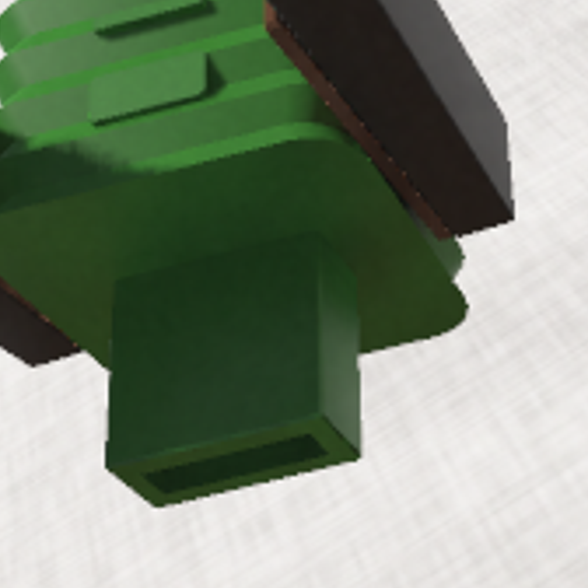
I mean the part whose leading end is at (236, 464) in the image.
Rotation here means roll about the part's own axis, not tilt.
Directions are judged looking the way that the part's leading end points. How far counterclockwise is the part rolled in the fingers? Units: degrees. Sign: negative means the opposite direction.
4
